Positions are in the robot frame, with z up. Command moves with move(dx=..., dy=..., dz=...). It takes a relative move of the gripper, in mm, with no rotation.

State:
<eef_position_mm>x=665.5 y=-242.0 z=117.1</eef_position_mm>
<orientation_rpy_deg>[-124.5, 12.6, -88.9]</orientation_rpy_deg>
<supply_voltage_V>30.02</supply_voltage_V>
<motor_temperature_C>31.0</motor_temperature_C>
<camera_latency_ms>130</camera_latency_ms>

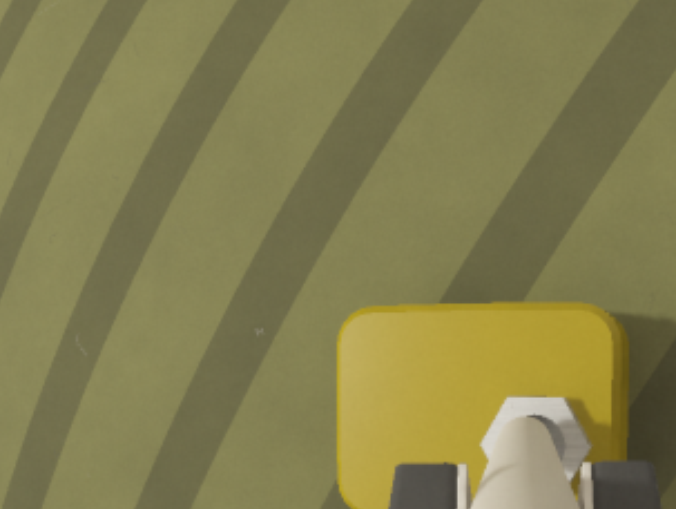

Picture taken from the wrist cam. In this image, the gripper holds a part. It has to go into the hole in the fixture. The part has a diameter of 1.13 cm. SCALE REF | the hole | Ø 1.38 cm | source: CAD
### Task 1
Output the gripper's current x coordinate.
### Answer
665.5 mm
